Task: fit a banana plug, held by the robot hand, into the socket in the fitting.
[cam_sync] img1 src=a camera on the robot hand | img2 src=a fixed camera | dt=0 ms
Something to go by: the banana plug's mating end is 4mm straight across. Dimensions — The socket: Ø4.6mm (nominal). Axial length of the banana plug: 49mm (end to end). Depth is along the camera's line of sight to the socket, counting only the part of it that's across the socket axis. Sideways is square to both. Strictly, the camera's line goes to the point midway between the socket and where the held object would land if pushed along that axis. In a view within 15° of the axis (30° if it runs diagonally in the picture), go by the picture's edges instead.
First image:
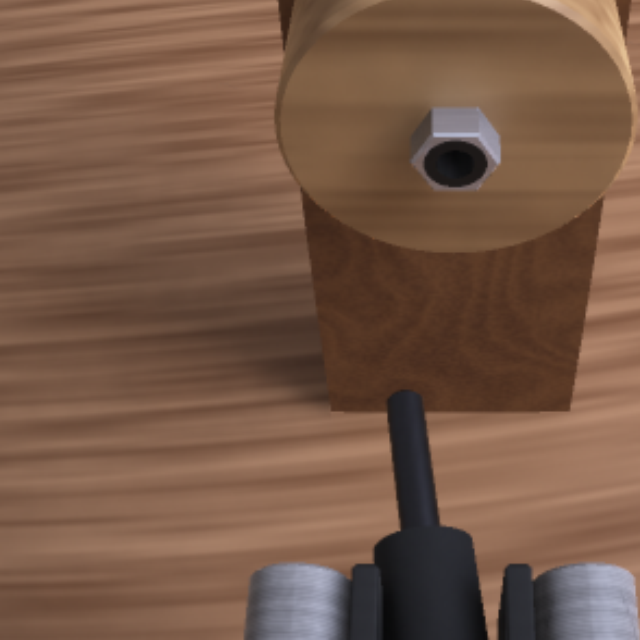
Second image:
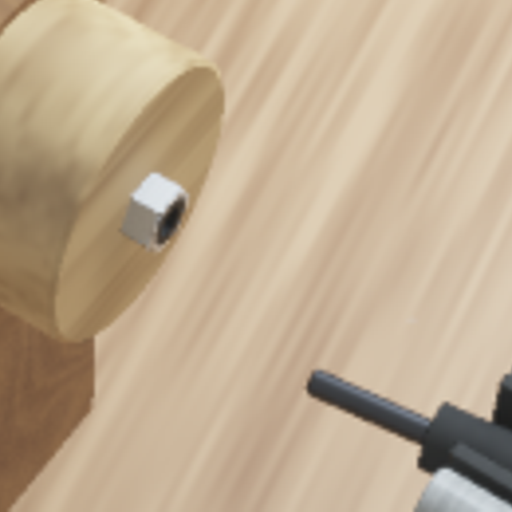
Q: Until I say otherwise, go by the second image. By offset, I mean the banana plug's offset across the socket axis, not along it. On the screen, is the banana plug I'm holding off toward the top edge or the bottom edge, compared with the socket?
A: bottom

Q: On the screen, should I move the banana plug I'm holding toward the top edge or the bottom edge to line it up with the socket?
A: top

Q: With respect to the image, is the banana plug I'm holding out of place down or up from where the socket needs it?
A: down

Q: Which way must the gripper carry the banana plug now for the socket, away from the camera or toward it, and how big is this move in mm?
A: Toward the camera, 4.2 mm.

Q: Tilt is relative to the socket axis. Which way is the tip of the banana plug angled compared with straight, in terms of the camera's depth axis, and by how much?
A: Toward the camera, 5°

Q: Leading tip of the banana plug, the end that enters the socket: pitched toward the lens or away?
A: Toward the lens

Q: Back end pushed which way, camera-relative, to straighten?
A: Toward the camera.

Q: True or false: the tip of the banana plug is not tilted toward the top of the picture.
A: True

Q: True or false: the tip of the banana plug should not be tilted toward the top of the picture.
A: False
